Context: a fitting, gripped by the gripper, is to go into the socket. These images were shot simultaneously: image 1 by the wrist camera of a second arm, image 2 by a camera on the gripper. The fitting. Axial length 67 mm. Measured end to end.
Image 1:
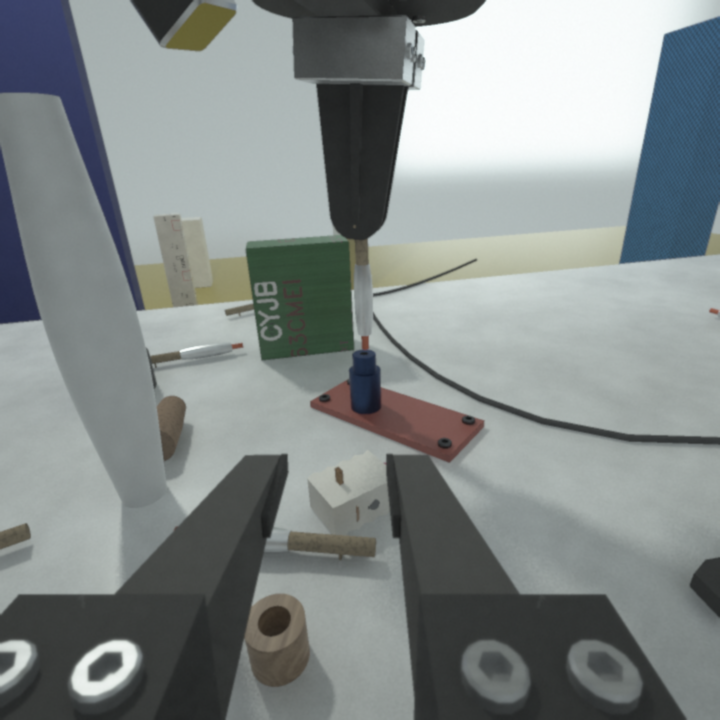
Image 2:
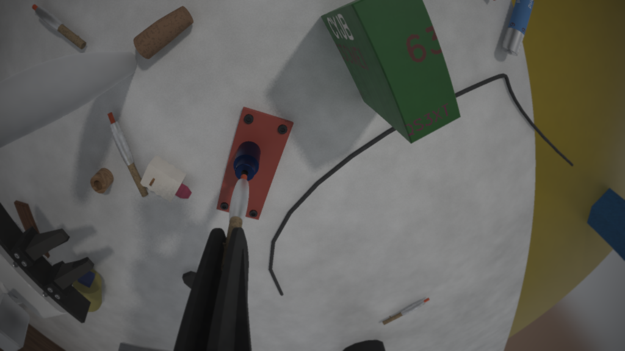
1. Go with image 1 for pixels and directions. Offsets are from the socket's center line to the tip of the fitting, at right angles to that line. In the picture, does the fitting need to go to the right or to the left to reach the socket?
It needs to go to the left.
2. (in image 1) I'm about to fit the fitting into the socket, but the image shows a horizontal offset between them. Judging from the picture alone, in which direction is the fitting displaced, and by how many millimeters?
Right, 1 mm.
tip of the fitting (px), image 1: (365, 348)
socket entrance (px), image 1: (364, 353)
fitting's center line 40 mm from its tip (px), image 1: (362, 262)
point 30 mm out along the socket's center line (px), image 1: (361, 291)
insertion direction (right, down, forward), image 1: [0.04, 0.91, 0.41]
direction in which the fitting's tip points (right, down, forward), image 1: [0.04, 0.91, 0.41]
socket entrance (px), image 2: (244, 173)
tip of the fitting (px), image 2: (244, 176)
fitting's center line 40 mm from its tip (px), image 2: (235, 222)
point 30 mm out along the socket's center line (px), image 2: (238, 203)
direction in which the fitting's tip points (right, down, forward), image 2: [-0.12, -0.49, 0.86]
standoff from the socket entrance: 3 mm
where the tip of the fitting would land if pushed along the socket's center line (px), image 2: (244, 174)
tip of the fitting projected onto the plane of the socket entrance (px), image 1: (365, 353)
